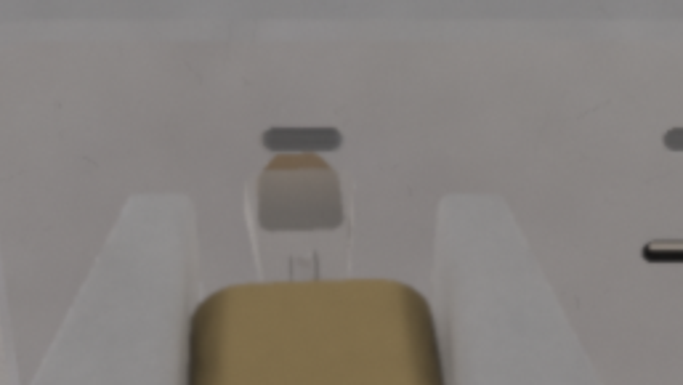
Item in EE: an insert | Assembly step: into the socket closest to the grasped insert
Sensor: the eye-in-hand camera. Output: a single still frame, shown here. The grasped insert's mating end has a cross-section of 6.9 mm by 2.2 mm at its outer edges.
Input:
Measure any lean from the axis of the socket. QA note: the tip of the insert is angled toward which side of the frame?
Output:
Left
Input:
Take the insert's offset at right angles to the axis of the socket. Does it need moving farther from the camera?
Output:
Yes.
